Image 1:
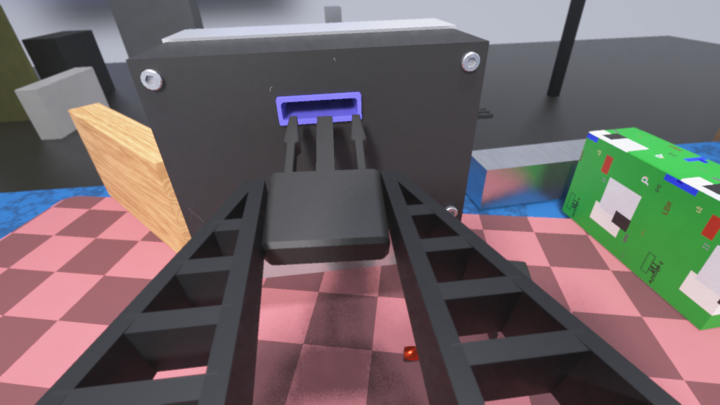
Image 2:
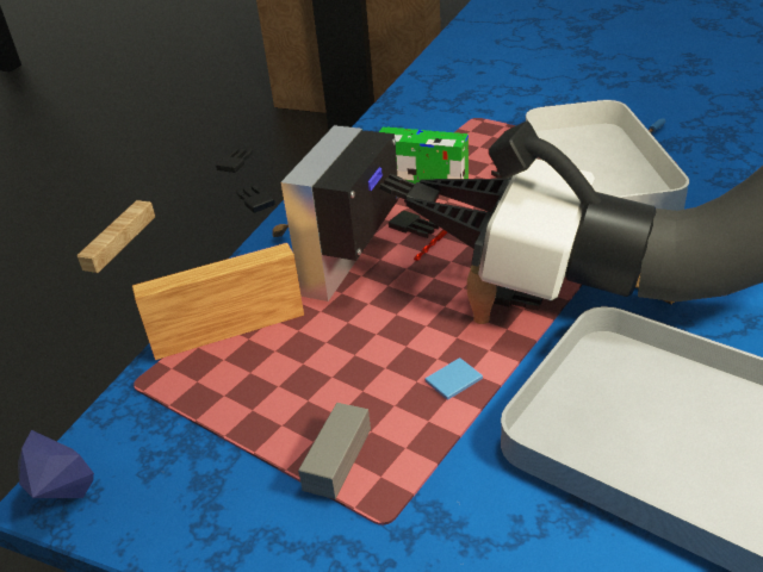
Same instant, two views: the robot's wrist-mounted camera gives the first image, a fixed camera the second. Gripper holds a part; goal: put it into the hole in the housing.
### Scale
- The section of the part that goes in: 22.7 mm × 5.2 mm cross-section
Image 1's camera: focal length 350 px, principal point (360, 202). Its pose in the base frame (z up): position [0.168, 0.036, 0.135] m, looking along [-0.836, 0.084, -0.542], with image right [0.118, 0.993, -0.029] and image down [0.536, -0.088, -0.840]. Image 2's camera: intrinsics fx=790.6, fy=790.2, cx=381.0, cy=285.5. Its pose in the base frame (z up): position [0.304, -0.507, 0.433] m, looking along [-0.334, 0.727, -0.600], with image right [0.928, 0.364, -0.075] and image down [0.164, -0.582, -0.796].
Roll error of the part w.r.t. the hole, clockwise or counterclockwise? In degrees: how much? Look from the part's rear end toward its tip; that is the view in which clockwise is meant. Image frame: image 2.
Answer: clockwise, 1 degree
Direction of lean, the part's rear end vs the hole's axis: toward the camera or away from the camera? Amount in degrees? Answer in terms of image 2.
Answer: away, 6 degrees
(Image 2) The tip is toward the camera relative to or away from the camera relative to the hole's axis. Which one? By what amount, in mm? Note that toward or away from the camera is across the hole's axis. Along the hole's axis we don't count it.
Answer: away, 1.9 mm
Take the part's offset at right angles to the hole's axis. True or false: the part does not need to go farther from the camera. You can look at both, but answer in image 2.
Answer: True
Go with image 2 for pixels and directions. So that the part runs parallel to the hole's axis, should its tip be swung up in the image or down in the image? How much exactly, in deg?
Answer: down, 15 degrees
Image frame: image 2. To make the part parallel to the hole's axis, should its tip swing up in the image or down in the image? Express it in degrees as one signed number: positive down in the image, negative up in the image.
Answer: 15
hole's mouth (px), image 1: (319, 109)
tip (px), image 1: (325, 122)
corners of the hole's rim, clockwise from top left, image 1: (280, 102), (357, 97), (357, 116), (283, 121)
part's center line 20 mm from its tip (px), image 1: (325, 168)
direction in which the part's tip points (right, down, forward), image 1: [-0.07, -0.75, 0.66]
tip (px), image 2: (384, 181)
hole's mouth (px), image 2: (376, 179)
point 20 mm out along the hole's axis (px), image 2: (398, 181)
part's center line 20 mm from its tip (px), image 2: (406, 190)
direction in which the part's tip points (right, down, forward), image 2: [-0.90, -0.40, 0.19]
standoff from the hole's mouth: 7.5 mm
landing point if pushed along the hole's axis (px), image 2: (376, 180)
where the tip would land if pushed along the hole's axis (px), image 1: (324, 114)
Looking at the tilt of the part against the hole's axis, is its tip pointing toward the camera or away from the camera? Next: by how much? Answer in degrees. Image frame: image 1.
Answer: toward, 16 degrees
